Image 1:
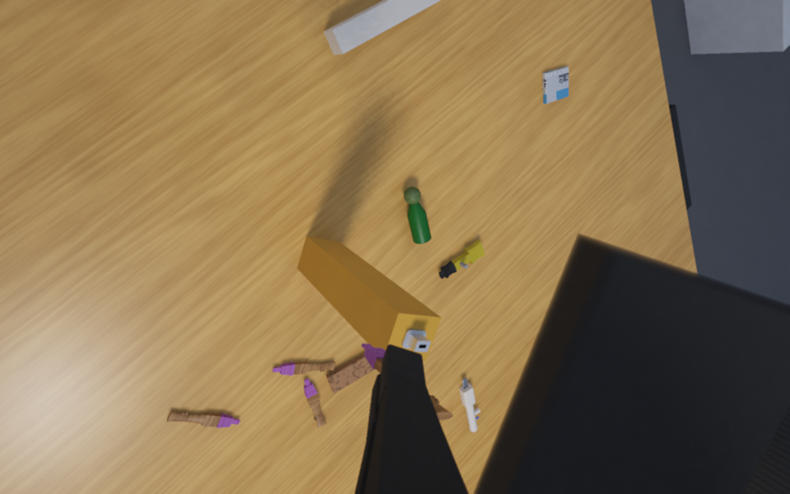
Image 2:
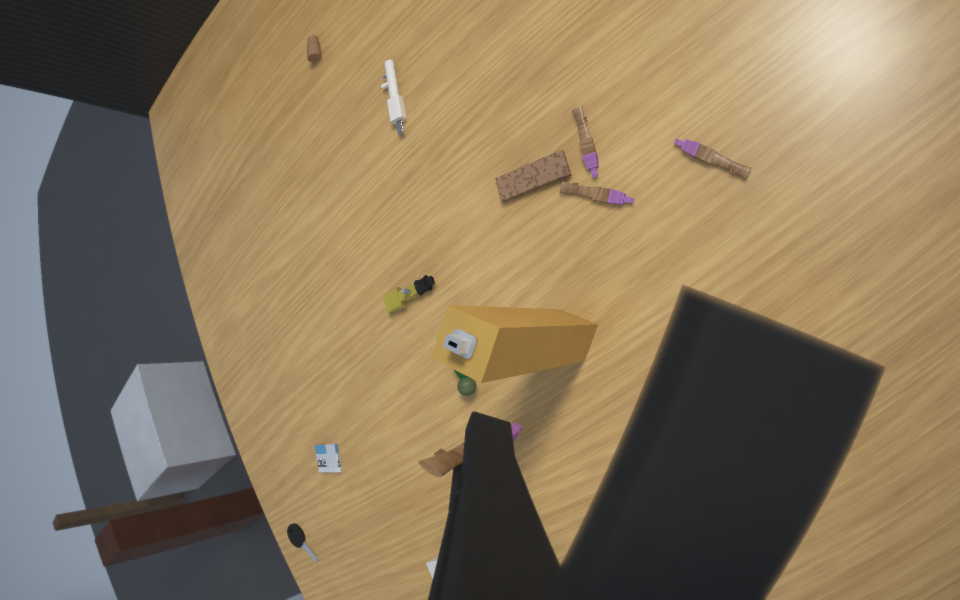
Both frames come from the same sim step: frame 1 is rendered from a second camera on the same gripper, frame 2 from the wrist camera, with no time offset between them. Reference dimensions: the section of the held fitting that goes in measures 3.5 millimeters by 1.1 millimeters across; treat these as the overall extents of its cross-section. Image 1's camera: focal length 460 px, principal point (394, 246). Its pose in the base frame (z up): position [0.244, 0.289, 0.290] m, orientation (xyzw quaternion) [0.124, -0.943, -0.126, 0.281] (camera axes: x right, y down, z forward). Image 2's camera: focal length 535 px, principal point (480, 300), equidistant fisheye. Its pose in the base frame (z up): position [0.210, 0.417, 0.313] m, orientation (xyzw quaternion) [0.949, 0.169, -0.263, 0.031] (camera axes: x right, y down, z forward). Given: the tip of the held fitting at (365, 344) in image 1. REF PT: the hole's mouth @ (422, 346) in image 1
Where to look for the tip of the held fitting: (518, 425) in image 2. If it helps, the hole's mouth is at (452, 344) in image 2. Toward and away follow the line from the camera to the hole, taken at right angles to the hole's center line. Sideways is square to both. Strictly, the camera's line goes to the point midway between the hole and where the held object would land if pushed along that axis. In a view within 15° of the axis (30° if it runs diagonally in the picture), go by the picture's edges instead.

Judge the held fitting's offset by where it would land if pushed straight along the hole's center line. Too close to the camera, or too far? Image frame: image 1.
Too close.

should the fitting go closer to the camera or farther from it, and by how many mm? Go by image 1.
farther from the camera, 45 mm

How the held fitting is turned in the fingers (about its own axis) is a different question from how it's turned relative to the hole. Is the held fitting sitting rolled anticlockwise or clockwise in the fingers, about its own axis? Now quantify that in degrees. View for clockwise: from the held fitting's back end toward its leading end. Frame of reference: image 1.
Hard to tell from this view: probably between 22.0° clockwise and 9.0° anticlockwise. A closer look or another angle would help.

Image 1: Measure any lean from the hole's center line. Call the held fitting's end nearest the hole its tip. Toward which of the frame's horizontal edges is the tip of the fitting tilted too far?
Toward the bottom edge

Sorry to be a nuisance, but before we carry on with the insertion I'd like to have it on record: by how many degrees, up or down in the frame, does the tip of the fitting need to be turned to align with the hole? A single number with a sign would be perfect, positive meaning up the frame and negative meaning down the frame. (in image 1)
+2.9°

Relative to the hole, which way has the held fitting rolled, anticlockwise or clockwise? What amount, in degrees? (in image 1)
Hard to tell from this view: somewhere between 7.0° clockwise and 24.0° anticlockwise. A closer look or another angle would help.
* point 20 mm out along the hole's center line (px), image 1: (447, 368)
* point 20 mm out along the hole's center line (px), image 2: (422, 346)
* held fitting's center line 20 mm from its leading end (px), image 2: (487, 441)
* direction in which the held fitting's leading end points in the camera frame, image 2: [0.52, -0.03, 0.85]
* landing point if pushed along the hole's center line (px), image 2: (543, 415)
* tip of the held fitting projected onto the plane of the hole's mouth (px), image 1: (342, 320)

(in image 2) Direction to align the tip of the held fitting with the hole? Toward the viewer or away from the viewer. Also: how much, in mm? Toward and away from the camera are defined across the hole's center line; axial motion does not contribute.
33 mm away

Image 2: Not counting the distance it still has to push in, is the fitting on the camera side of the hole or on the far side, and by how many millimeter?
On the camera side, 33 mm.

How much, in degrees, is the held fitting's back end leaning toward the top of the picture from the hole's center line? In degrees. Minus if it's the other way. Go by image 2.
-3.3

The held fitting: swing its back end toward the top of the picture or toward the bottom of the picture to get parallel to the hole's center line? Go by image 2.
up
